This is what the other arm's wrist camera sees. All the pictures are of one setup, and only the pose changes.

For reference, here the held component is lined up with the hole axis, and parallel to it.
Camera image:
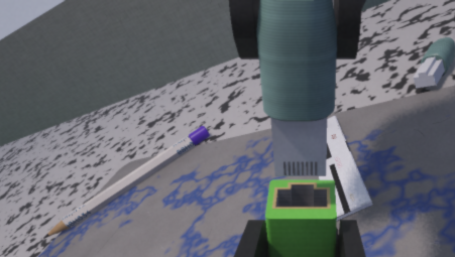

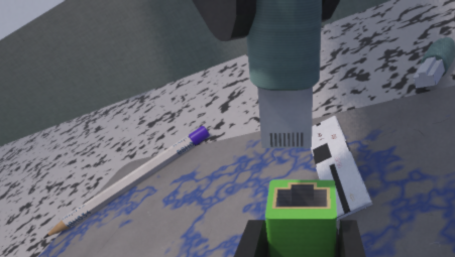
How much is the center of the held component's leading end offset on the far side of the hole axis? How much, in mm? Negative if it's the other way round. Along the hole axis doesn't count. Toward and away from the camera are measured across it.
7
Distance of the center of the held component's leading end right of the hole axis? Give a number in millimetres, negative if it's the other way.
-3
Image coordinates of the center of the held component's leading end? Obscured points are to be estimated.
[286, 141]

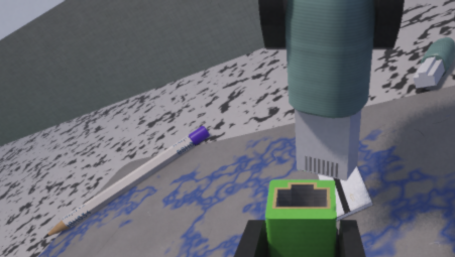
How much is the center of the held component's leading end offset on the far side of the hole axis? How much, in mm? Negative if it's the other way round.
-5
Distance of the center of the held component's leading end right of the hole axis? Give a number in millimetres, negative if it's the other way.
6
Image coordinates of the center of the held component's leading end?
[327, 168]
